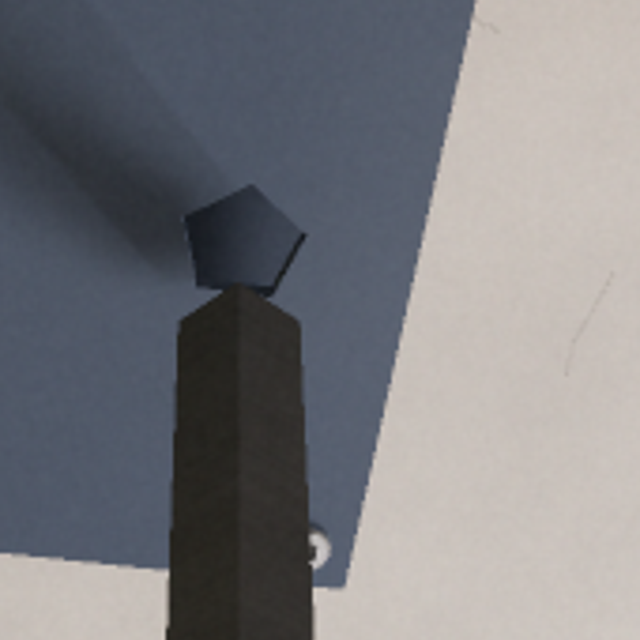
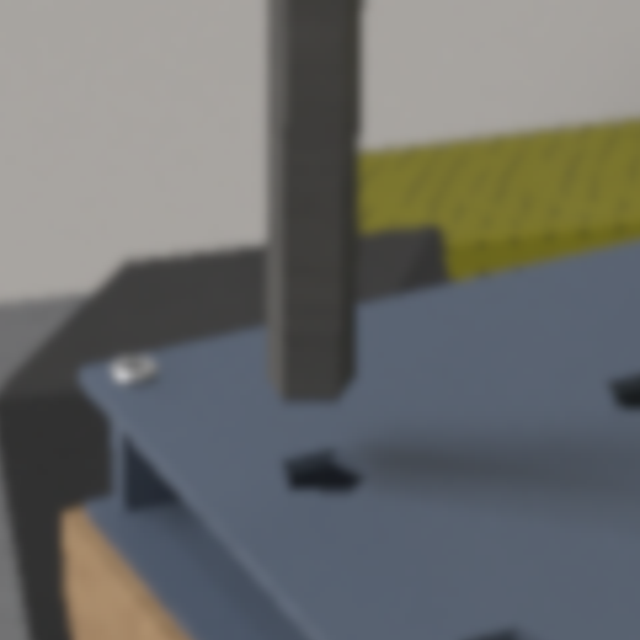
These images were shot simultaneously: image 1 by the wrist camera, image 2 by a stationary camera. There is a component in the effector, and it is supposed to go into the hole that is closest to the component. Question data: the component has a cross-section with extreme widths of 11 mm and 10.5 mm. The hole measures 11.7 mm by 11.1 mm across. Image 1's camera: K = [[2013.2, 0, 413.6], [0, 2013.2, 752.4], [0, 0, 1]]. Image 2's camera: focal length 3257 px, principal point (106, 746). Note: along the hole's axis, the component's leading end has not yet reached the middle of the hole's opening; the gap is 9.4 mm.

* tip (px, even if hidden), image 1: (239, 334)
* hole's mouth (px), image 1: (242, 245)
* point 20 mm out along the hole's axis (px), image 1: (250, 353)
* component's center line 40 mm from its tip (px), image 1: (241, 605)
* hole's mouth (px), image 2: (325, 471)
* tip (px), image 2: (310, 388)
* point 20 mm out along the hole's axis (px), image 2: (326, 324)
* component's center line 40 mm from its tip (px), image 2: (314, 72)
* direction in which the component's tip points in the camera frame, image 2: [0.02, 0.85, 0.53]
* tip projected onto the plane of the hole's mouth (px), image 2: (310, 456)
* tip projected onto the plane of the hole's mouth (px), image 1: (236, 284)
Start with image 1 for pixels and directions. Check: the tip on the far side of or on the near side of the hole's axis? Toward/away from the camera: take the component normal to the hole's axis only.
far side
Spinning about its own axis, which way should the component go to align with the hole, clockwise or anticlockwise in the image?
It should go clockwise.
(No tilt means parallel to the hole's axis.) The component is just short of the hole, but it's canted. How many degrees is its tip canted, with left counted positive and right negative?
-2°
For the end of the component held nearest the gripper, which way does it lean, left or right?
left
